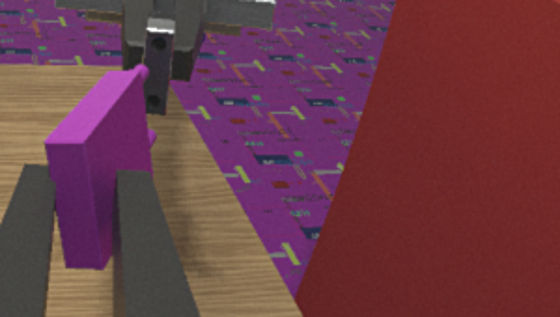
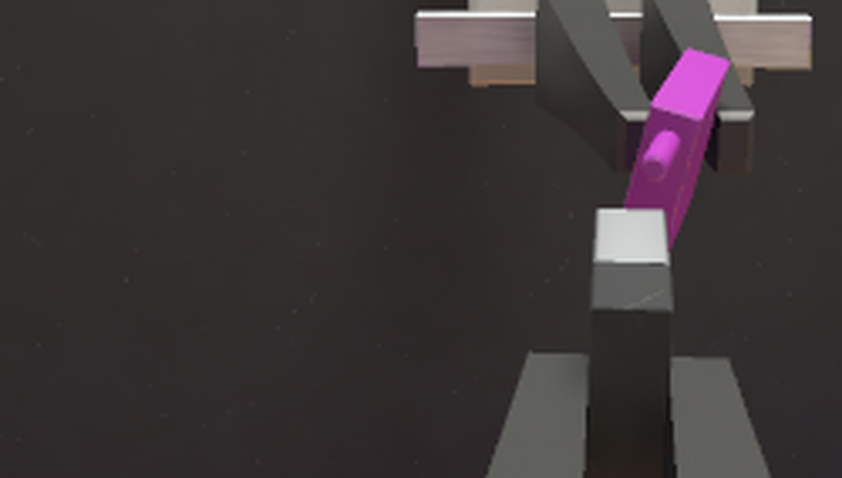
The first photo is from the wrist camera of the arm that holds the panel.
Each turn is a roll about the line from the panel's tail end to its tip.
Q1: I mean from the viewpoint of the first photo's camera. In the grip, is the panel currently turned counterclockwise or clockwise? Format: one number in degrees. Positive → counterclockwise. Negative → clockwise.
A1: +12
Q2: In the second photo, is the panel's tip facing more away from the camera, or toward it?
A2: toward
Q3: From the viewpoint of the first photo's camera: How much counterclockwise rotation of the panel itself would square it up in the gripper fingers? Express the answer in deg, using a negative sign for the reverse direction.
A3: -12
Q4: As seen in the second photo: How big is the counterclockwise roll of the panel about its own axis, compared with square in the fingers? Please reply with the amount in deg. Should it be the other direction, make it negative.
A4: -12
